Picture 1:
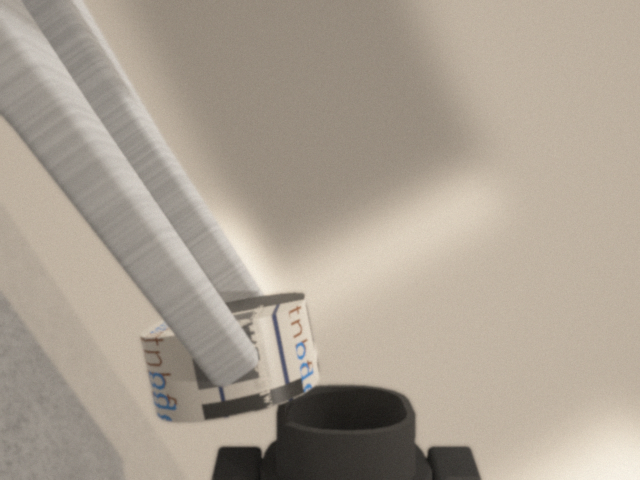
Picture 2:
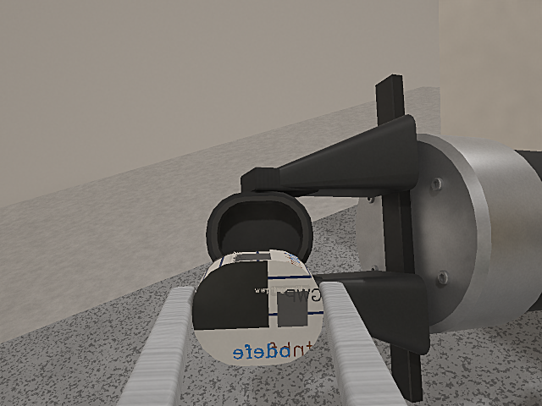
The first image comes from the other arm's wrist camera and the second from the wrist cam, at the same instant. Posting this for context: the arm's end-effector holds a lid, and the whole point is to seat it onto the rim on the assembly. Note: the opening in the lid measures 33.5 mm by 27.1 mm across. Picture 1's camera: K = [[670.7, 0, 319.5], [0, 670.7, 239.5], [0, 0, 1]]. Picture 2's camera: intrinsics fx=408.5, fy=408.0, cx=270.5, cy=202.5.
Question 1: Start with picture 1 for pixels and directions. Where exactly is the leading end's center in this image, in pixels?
(242, 388)

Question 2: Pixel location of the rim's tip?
(344, 406)

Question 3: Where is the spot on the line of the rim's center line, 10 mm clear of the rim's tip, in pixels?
(345, 352)

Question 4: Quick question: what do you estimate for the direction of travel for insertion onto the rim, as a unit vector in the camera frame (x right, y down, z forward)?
[0.00, 1.00, 0.04]

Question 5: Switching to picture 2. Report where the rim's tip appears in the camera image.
(260, 234)

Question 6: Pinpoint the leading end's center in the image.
(257, 296)

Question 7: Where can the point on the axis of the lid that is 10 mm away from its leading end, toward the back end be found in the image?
(257, 308)

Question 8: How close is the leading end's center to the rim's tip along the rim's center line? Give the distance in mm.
2.9 mm

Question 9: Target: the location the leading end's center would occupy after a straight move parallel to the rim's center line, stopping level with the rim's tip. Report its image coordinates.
(257, 295)

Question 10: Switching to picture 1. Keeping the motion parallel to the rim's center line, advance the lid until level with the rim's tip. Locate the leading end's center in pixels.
(242, 404)

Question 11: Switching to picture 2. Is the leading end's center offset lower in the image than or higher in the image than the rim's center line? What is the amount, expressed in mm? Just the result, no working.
19.3 mm lower

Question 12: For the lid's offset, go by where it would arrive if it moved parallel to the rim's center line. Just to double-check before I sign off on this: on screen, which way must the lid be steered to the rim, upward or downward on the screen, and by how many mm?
Upward, 19.3 mm

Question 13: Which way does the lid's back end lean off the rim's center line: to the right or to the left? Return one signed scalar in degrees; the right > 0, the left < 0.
0

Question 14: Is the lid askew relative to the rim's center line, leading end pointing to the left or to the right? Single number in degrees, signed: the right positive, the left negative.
0

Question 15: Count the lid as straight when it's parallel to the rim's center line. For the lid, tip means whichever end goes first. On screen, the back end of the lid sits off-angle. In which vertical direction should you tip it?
Up

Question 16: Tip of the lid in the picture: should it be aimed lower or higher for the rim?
lower

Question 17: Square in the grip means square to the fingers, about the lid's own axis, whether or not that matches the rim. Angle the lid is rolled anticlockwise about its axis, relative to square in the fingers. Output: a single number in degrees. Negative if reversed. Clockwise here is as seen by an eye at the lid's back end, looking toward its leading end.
0
